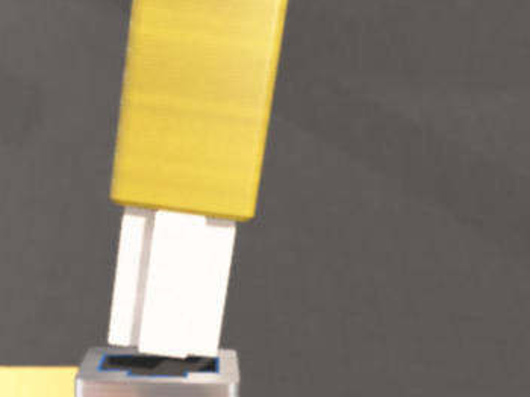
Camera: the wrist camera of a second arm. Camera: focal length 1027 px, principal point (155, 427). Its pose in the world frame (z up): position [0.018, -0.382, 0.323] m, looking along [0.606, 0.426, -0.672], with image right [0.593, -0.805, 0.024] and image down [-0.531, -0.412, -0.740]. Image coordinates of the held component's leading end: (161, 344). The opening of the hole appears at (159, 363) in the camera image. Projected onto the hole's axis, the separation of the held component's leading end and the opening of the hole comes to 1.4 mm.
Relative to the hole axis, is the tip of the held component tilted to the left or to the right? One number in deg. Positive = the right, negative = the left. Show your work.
Tip at (161, 344)
30 mm back along its center line: (200, 60)
If it were straight, that would be at (165, 57)
The difference has a component of 34.5 px to the right
At about 9.74 px/mm, that's 34.5 / 9.74 = 3.5 mm
Its back end leans asin(3.5 / 30) = 7° that way, so its tip points to the left
Answer: -7
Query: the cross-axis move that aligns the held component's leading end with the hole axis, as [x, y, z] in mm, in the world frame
[-2.7, -1.6, 1.5]
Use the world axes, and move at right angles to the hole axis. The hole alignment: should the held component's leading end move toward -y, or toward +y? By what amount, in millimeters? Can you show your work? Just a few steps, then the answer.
Move to the right ≈ -0.2 mm, along [0.58, -0.81, 0.02]
Move further from the camera ≈ -3.5 mm, along [0.73, 0.52, -0.44]
y: -0.2 × -0.81 + -3.5 × 0.52 = -1.7 mm
Answer: -y, 1.7 mm
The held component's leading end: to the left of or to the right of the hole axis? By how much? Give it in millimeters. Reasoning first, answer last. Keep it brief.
Tip at (161, 344), hole at (159, 363)
Gap along the axis ≈ 1.4 mm
Pushed straight in, it lands at (161, 356)
Its miss has a component of 1.9 px to the right
Scale that way ≈ 9.11 px/mm
Offset = 1.9 / 9.11 = 0.2 mm
Answer: Right, 0.2 mm
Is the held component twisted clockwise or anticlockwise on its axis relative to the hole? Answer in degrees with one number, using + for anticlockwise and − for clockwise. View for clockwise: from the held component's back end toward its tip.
3
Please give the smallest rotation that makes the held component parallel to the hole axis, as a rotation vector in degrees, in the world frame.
[-6, -3, 3]
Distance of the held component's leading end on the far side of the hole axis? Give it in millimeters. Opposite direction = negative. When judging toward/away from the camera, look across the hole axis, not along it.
3.5
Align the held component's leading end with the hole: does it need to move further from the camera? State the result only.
No
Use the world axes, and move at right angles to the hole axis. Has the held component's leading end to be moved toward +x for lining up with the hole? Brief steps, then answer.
Move to the right ≈ -0.2 mm, along [0.58, -0.81, 0.02]
Move further from the camera ≈ -3.5 mm, along [0.73, 0.52, -0.44]
x: -0.2 × 0.58 + -3.5 × 0.73 = -2.7 mm
Answer: No
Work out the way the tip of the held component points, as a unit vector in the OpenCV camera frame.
[-0.13, 0.95, 0.29]
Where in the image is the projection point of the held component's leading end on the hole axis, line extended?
(159, 351)
